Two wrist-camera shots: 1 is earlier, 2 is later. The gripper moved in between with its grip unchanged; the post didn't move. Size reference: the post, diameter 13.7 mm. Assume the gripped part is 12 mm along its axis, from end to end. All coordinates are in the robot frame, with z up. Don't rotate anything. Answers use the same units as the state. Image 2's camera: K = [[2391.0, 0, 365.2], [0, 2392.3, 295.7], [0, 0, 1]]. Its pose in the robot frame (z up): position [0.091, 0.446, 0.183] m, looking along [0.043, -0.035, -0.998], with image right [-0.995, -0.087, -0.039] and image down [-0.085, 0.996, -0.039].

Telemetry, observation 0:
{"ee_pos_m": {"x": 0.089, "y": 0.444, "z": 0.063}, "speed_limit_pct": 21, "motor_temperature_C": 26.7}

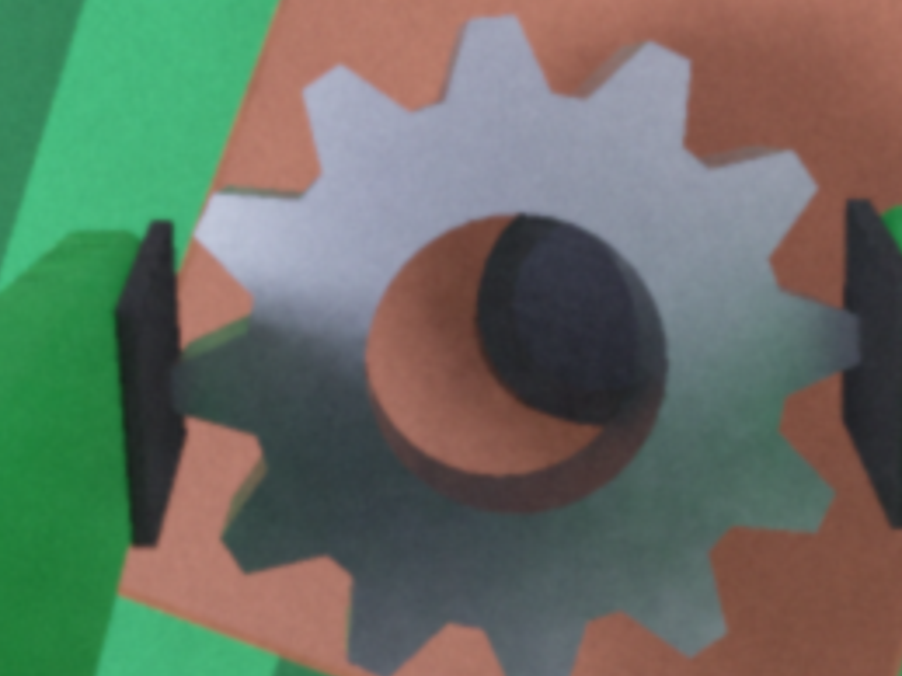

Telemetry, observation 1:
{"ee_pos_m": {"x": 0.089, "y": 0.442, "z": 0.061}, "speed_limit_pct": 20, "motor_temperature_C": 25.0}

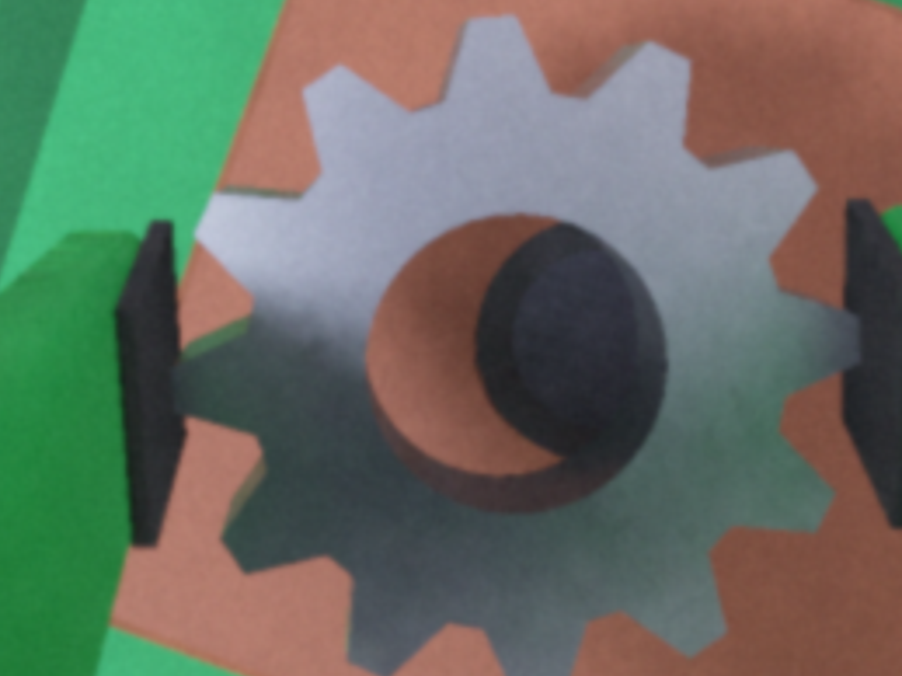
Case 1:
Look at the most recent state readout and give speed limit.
20%
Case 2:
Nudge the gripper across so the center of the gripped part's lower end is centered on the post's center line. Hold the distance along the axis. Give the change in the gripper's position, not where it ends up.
{"x": -0.006, "y": -0.001, "z": 0.000}
